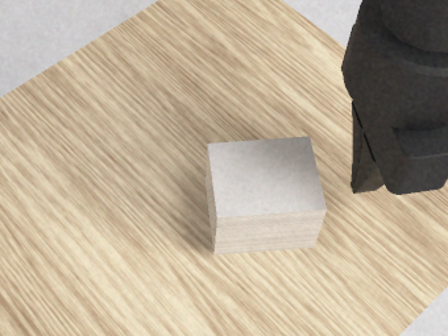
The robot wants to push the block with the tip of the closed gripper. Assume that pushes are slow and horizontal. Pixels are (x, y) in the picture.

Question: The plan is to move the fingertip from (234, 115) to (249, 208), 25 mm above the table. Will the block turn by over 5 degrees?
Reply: Yes

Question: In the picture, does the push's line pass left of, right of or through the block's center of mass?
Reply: Left of it

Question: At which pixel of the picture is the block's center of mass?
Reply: (261, 196)
